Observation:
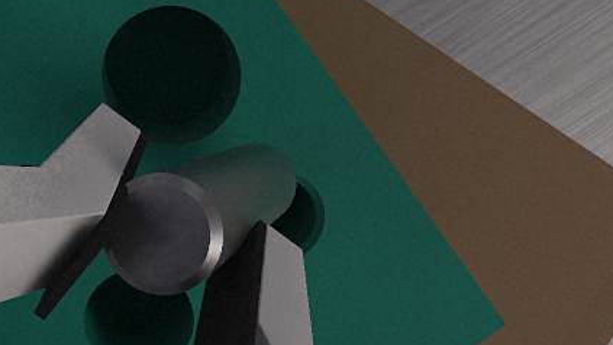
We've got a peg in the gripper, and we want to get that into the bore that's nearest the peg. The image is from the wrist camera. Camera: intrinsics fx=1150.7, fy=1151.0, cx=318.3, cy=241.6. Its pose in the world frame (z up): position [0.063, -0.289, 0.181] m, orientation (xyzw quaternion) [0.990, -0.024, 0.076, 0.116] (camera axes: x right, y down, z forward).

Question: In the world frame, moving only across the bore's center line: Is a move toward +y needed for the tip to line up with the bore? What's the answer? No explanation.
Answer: No

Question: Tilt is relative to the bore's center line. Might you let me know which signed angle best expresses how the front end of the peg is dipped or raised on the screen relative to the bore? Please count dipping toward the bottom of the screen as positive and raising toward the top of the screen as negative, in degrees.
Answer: +6°

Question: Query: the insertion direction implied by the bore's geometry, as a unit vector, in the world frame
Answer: [0.00, 0.00, -1.00]

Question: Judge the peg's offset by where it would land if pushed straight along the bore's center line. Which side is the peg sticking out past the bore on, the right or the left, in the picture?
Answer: left

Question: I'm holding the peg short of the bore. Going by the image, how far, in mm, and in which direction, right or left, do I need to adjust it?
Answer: 4 mm, right

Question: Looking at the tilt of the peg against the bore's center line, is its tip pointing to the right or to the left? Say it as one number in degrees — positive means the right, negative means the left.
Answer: 15

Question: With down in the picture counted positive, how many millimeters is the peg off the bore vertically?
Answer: -7 mm

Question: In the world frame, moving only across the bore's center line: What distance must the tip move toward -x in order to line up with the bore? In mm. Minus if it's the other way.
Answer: -4

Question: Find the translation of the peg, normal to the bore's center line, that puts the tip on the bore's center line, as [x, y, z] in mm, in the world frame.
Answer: [4.0, -7.3, 0.0]

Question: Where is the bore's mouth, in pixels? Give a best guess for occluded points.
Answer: (278, 217)

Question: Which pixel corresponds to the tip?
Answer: (257, 182)

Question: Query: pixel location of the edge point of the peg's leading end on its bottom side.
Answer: (257, 215)

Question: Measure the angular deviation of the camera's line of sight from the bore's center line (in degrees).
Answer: 14

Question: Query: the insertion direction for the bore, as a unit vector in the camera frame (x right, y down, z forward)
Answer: [-0.16, -0.23, 0.96]

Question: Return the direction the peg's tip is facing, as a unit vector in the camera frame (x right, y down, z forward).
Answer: [0.10, -0.13, 0.99]

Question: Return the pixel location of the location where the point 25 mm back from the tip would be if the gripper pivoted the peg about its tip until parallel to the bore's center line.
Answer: (277, 217)

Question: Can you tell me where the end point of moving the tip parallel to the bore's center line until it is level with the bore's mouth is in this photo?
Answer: (251, 172)

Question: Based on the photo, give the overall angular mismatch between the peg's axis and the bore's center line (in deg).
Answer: 16
